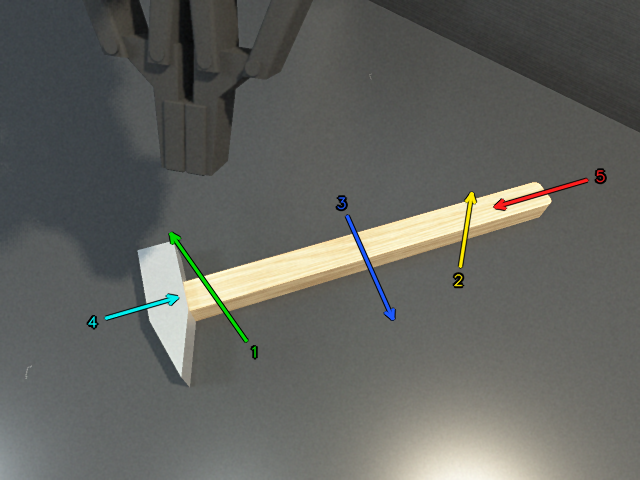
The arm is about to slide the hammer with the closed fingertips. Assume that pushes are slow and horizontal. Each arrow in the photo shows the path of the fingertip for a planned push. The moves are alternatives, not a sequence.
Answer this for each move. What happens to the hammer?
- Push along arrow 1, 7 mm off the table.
It slides, and turns counterclockwise by about 65° (seen from above).
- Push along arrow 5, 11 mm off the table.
It slides along with almost no turn.
